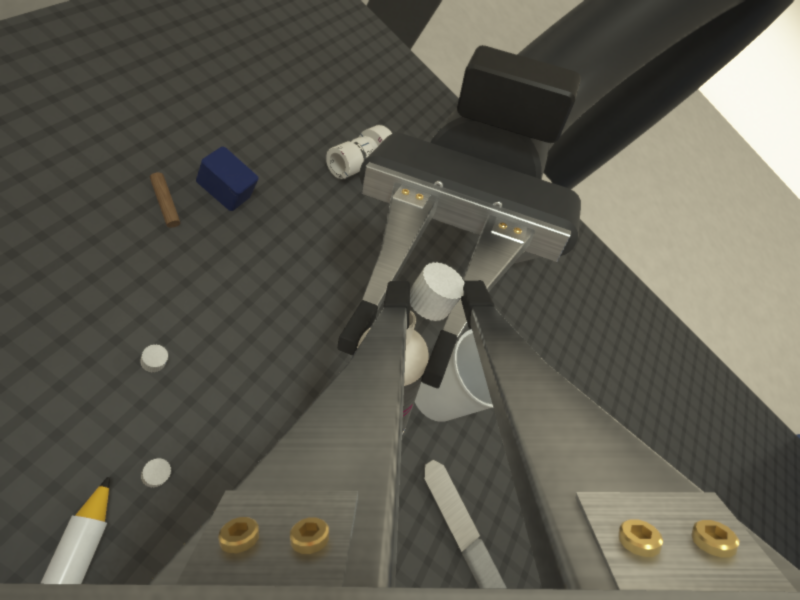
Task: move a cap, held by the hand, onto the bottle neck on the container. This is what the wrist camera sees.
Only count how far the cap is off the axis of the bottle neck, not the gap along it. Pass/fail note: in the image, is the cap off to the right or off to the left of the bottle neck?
Off to the right
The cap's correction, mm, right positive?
-7.3 mm
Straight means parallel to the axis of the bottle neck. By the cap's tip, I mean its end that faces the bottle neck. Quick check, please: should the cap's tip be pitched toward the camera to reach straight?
No
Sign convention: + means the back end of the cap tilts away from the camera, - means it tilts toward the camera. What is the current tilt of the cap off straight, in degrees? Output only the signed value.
+3.4
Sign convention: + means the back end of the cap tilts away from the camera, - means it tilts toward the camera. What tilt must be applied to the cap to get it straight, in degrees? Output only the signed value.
-3.4
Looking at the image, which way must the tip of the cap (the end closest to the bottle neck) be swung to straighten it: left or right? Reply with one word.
right
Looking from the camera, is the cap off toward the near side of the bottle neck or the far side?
Near side
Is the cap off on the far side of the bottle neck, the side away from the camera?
No
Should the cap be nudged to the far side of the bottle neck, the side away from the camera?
Yes
